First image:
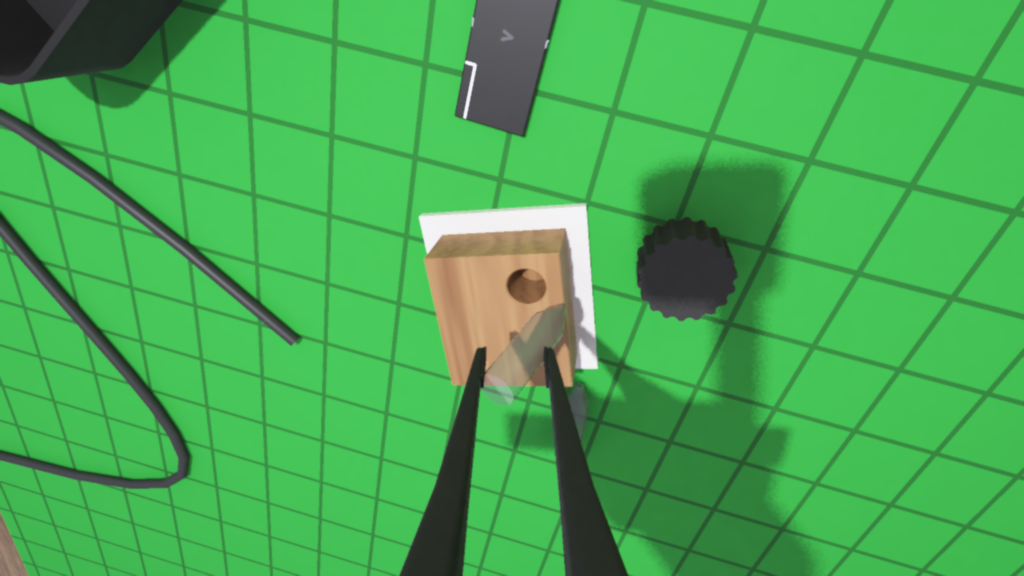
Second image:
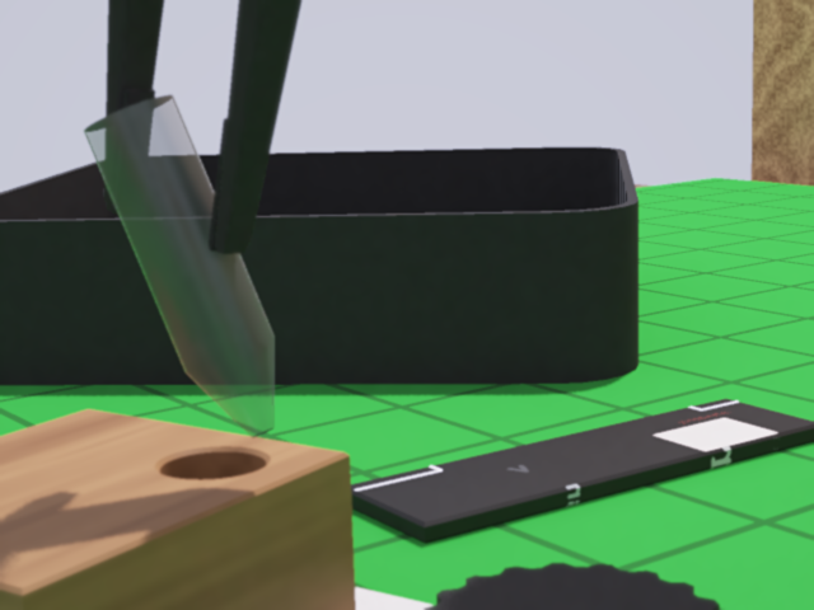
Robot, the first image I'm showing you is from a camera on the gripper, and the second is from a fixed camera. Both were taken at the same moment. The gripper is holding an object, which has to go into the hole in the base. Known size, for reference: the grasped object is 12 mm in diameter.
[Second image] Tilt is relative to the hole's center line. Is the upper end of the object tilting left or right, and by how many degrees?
Left, 20 degrees

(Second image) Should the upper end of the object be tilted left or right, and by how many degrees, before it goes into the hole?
Right, 20 degrees

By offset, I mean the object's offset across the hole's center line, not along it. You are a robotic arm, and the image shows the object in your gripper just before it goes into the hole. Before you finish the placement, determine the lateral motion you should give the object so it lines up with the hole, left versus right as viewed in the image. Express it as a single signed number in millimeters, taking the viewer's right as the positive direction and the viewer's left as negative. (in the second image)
-6.7 mm

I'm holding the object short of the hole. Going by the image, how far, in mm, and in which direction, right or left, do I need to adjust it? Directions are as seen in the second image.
6.7 mm, left

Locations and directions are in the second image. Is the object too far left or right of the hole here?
right

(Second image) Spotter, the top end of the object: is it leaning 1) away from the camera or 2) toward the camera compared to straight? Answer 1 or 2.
1

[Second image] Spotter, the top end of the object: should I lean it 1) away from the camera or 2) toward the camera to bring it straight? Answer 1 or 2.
2

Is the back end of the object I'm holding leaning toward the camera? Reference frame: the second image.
No.

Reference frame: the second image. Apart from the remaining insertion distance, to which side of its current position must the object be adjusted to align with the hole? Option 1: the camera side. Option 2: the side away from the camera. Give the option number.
2

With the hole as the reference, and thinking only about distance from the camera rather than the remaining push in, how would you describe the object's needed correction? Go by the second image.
Further from the camera
